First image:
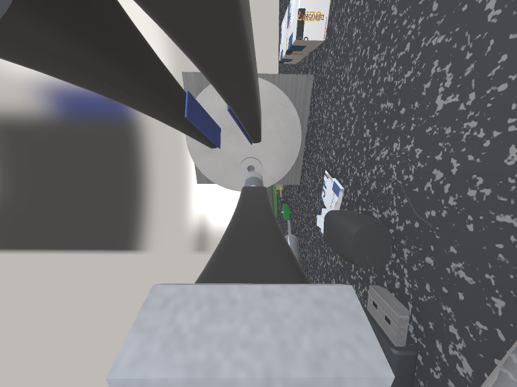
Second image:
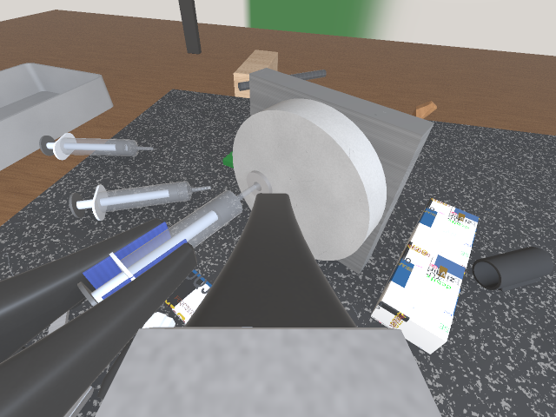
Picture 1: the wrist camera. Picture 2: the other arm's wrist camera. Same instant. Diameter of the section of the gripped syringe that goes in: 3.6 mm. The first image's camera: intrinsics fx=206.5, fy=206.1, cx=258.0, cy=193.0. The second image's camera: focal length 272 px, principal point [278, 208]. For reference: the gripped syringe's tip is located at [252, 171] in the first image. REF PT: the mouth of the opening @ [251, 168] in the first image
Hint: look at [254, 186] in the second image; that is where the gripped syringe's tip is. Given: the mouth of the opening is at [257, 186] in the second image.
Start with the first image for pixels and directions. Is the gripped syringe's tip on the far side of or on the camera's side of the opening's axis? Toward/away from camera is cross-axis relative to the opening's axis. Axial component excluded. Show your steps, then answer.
The first image: tip at [252, 171], opening at [251, 168]
The second image: tip at [254, 186], opening at [257, 186]
Let g be the gap along the axis, d the offset away from the first image's camera, and s the offset to the right in the first image
s ≈ 1.3 mm
In the first image it looks 2.1 mm out along the axis: 0.37 g + 0.93 d - 0.01 s = 2.1
In the second image it looks 1.5 mm out along the axis: 0.83 g + 0.34 d + 0.44 s = 1.5
Solving: g = 0.2 mm, d = 2.2 mm
Answer: Far side
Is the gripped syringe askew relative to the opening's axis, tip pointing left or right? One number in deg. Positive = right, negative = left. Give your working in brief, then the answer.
Tip at [252, 171]
20 mm back along its center line: [253, 182]
If it were straight, that would be at [252, 181]
The difference has a component of 1.0 px right
At about 1.35 px/mm, that's 1.0 / 1.35 = 0.7 mm
Its tail end leans asin(0.7 / 20) = 2° that way, so its tip points left
Answer: -2
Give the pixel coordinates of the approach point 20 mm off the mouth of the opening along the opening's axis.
[250, 178]
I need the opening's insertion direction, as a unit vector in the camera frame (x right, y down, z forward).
[-0.01, -0.48, 0.88]
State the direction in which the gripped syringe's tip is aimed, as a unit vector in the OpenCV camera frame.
[-0.05, -0.50, 0.87]
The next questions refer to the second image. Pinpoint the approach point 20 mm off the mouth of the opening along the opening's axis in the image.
[232, 204]
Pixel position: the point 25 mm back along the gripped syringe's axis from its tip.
[222, 209]
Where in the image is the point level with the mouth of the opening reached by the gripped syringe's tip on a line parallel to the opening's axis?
[254, 186]
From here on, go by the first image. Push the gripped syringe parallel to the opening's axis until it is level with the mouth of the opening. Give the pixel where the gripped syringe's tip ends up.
[252, 171]
